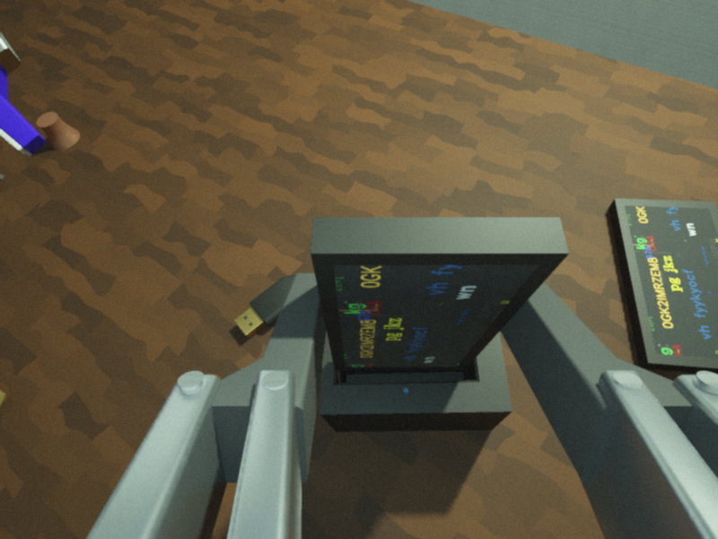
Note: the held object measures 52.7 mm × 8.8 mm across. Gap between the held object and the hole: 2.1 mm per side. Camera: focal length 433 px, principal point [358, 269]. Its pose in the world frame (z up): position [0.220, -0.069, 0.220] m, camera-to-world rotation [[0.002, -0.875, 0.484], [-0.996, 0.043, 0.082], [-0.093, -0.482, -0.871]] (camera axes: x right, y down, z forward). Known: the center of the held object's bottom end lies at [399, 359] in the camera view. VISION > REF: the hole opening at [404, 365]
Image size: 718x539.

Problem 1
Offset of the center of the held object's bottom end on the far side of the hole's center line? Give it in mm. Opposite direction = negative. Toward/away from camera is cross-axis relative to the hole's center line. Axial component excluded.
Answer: 1.8
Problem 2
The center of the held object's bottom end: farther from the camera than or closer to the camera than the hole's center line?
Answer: farther
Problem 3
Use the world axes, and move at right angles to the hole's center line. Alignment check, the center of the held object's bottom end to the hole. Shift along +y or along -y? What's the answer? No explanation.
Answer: -y
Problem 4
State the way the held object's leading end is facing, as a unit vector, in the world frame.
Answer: [0.04, 0.09, -0.99]
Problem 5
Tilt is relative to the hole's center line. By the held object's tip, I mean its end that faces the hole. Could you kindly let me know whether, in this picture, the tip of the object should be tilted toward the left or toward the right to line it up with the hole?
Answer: The tip should be tilted toward the right.
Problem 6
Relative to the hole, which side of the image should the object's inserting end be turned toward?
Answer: Right
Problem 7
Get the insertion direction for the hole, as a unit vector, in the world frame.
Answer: [0.00, 0.00, -1.00]
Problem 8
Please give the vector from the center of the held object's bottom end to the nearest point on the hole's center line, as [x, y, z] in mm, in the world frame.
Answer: [-1.9, -2.1, 0.0]
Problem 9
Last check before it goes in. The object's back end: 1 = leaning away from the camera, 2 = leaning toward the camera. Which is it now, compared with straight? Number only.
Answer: 2
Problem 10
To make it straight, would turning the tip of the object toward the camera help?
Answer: Yes
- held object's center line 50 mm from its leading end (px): [412, 315]
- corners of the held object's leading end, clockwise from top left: [335, 348], [462, 348], [464, 370], [334, 370]
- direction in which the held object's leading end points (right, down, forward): [0.00, 0.45, 0.89]
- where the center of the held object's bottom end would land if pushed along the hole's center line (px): [399, 361]
